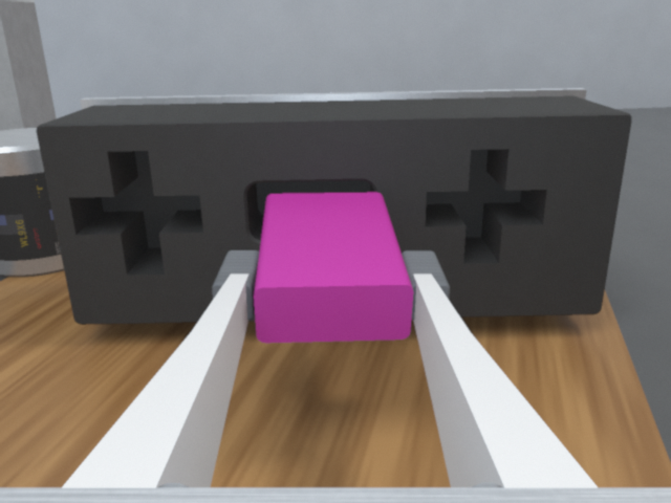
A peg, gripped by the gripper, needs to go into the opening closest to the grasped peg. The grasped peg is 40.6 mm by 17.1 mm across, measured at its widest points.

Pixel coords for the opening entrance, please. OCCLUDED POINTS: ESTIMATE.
(311, 212)

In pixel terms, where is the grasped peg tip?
(324, 215)

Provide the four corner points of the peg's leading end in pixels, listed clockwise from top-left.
(265, 193), (383, 192), (381, 236), (268, 238)

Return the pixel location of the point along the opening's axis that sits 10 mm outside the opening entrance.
(310, 220)

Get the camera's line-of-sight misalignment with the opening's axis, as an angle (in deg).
17.7 degrees

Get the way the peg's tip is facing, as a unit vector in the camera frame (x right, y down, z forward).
[-0.05, -0.46, 0.88]

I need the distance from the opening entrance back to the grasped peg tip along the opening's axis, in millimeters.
3.4 mm

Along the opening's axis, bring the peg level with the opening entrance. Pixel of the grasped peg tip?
(325, 212)

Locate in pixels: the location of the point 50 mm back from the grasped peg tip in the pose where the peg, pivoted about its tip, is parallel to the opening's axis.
(322, 271)

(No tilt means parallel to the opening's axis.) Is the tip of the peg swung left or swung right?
It's swung left.

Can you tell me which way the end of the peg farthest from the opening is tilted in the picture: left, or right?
Right

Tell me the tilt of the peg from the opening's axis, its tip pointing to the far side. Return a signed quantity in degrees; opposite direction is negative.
-6.0

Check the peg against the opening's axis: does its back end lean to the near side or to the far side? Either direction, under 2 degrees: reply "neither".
far side

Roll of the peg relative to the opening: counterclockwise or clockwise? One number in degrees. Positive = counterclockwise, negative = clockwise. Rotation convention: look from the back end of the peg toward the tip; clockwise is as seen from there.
-1.4

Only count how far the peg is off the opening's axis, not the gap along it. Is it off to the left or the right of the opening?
right
